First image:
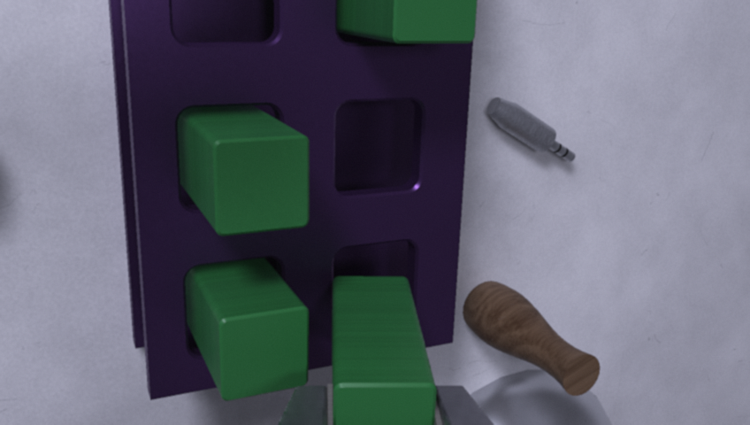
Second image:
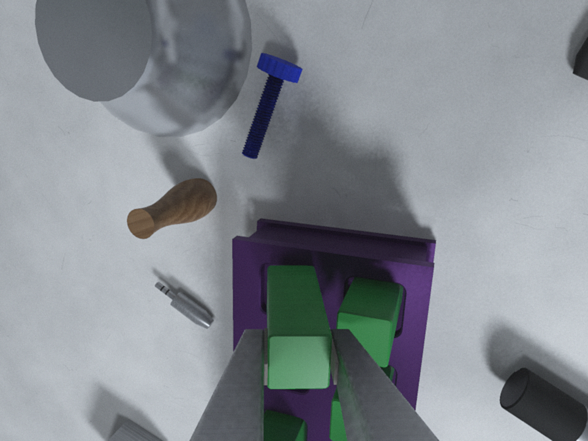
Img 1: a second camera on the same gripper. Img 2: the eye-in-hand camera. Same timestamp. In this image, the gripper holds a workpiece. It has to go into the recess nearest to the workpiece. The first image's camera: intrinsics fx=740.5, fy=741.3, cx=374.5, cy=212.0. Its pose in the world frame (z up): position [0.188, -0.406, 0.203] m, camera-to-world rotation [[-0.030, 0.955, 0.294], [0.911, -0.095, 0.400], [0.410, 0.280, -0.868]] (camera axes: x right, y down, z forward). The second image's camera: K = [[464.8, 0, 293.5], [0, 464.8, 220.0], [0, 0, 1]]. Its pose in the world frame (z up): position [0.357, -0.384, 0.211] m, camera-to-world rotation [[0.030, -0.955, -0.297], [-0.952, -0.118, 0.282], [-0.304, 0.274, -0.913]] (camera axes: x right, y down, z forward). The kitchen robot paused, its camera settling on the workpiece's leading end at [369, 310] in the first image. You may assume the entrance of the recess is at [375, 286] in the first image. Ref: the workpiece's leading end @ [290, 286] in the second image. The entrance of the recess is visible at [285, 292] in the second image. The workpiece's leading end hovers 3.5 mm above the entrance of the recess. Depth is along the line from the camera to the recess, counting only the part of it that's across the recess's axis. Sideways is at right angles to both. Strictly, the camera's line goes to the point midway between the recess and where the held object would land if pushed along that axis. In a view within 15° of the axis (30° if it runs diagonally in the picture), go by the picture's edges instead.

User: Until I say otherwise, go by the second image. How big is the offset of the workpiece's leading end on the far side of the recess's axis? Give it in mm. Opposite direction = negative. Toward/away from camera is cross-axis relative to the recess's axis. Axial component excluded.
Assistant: -5.8
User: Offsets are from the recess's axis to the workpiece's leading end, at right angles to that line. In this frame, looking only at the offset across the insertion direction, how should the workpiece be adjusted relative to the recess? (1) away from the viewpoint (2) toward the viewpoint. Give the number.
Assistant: 1
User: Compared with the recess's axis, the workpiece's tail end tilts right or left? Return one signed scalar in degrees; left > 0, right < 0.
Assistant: -18
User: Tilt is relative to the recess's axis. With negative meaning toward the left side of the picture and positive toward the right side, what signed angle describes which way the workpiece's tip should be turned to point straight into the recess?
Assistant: +18°
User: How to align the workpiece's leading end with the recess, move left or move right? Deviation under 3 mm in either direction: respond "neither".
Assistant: neither
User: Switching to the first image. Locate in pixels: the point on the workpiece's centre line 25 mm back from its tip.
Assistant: [375, 355]
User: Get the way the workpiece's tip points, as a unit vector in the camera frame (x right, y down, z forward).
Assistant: [-0.06, -0.30, 0.95]
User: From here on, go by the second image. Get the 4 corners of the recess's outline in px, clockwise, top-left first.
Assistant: [260, 263], [313, 271], [311, 321], [260, 312]
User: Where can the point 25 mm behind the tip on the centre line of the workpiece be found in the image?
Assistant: [293, 315]
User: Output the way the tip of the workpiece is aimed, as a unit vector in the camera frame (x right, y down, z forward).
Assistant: [-0.06, -0.30, 0.95]
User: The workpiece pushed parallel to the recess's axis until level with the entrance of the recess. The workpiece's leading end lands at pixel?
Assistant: [293, 283]
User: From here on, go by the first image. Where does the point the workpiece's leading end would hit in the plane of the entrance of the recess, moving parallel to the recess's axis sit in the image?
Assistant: [364, 305]
